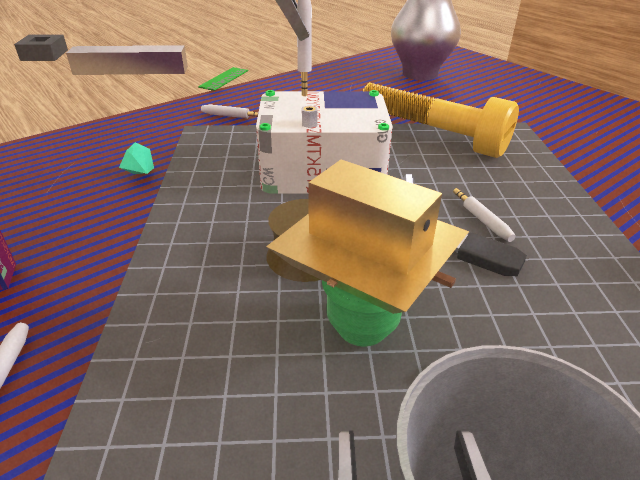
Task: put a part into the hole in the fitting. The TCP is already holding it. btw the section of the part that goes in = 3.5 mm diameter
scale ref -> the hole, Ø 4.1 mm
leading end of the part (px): (304, 95)
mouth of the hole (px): (309, 108)
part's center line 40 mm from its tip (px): (304, 18)
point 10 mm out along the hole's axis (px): (309, 91)
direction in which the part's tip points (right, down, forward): [-0.02, 0.83, 0.56]
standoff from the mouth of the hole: 7.6 mm
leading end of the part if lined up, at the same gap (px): (309, 95)
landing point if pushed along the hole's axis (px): (304, 108)
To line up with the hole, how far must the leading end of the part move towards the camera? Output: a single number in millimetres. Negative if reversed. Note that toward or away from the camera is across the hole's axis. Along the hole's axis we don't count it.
-0.1
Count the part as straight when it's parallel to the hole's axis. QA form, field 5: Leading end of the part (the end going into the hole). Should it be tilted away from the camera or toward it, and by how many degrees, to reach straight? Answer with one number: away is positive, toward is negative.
3°
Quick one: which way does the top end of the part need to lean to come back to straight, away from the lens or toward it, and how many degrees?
Toward the lens, 3°
